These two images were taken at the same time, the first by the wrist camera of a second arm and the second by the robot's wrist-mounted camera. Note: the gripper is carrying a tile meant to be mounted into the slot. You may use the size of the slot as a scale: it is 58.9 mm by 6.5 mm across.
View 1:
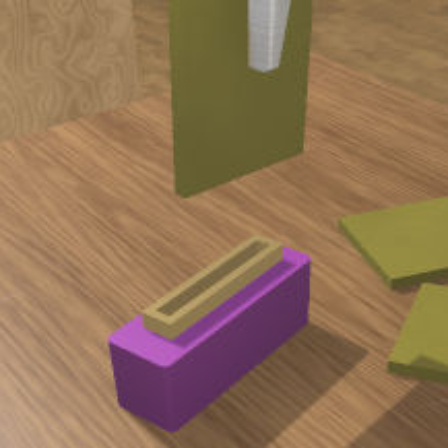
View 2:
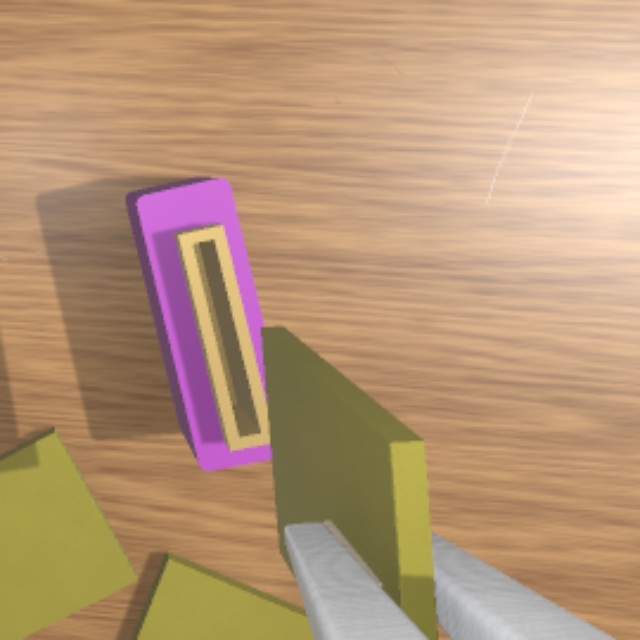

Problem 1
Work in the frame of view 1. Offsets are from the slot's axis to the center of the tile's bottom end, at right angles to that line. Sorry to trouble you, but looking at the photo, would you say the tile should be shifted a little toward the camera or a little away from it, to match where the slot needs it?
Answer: toward
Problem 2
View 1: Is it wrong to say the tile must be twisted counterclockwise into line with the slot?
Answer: No
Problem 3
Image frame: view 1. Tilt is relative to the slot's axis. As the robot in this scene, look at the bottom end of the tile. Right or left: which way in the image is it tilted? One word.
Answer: left
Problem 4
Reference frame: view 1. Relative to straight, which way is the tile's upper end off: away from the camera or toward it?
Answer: Its upper end is off away from the camera.
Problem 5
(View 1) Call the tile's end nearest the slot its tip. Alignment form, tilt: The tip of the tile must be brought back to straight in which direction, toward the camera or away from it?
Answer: The tip must be brought back 3° away from the camera.
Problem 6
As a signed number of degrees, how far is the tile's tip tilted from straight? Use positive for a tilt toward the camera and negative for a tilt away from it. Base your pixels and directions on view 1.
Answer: +3°
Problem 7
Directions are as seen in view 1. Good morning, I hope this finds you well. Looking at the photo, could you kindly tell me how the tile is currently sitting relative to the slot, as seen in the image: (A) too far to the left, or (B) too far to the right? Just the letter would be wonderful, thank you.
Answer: B
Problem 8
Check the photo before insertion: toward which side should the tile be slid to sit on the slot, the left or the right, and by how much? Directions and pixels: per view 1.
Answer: The left, 11 mm
